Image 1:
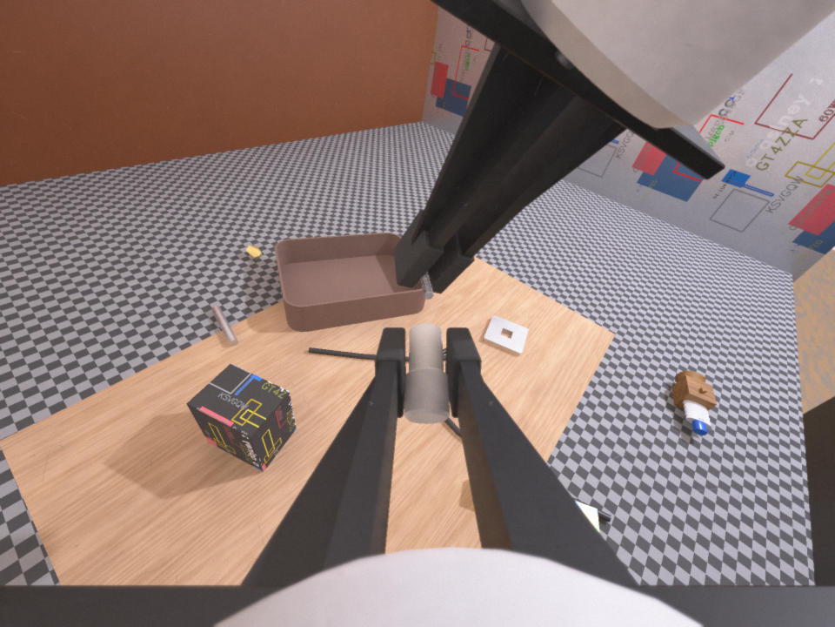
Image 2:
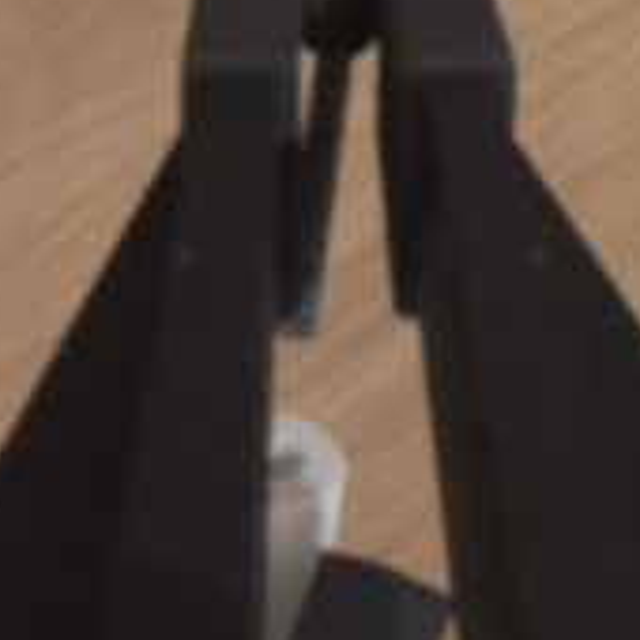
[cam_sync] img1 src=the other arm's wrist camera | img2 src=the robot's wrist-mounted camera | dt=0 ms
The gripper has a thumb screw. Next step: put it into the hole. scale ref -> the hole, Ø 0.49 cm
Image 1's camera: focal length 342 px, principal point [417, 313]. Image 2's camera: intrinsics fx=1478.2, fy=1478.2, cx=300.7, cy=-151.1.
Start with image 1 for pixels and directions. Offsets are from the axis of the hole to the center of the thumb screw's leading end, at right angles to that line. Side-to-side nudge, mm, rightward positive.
-2 mm
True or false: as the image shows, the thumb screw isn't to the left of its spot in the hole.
True
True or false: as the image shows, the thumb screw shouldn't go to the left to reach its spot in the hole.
False
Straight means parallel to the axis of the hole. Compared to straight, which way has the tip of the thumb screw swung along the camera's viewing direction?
Toward the camera
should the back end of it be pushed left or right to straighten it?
right
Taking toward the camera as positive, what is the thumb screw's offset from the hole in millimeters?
3 mm
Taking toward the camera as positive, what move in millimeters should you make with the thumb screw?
-3 mm
